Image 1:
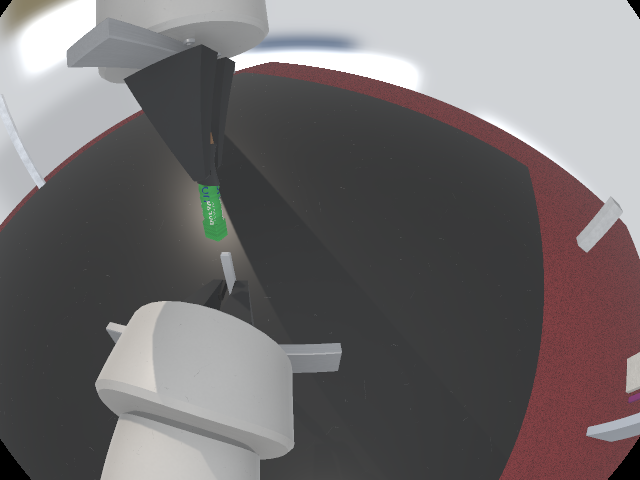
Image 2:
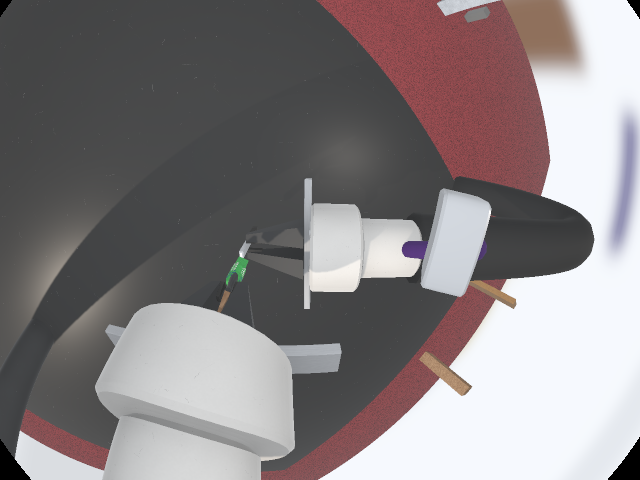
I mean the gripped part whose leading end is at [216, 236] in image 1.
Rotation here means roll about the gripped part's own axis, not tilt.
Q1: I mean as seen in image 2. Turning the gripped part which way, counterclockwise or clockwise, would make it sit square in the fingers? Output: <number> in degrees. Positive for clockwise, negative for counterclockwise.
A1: -25
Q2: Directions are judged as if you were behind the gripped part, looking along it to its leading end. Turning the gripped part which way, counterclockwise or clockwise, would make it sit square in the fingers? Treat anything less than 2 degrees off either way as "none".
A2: counterclockwise
